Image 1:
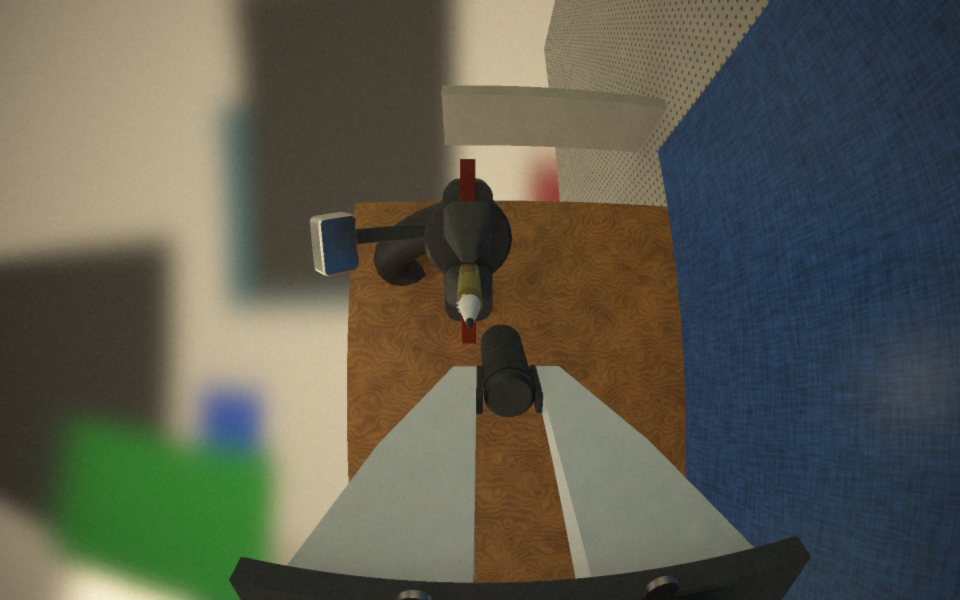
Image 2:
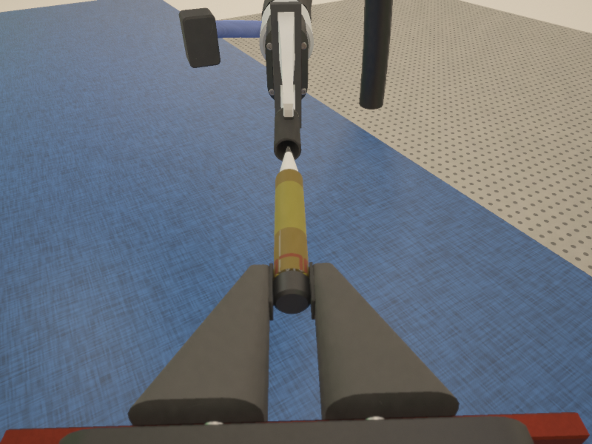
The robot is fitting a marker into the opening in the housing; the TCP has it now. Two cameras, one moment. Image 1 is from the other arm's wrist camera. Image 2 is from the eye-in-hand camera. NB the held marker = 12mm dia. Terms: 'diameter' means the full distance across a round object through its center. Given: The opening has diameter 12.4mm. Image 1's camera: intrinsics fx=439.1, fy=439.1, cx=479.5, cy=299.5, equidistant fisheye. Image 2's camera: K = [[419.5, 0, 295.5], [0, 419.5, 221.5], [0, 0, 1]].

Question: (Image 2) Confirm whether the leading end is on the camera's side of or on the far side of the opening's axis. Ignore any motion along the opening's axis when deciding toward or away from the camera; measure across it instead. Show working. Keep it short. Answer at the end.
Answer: Image 2: leading end at (288, 147), opening at (287, 150)
Image 1: leading end at (469, 328), opening at (500, 343)
Let g be the gap along the axis, d the offset away from image 2's camera, and s the offset to the right in image 2
s ≈ 0.4 mm
In image 2 it looks -1.5 mm out along the axis: 0.5 g + 0.86 d = -1.5
In image 1 it looks -11.0 mm across the axis (right is positive): 0.98 d - 0.17 s = -11.0
Solving: g = 16.2 mm, d = -11.2 mm
Answer: Camera's side

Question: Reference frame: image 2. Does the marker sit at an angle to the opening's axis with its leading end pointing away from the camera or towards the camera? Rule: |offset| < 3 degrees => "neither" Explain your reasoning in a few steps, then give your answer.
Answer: If it were straight, the marker would be seen about 30° from end-on
It's seen about 30° from end-on
Its tail end leans 30 - 30 = 0°
Answer: neither

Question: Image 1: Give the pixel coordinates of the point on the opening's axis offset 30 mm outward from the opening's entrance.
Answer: (495, 314)

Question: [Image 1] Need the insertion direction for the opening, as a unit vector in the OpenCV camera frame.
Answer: [0.03, 0.31, -0.95]

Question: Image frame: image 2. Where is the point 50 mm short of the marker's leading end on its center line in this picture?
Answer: (289, 211)

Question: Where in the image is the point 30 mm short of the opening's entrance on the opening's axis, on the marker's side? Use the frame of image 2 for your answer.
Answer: (288, 182)

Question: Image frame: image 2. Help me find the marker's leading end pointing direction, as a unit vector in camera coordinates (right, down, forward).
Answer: [-0.03, -0.64, 0.77]

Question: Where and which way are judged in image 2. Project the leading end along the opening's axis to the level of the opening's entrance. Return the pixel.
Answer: (287, 131)

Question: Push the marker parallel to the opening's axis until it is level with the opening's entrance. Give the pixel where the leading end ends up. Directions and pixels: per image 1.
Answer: (470, 344)
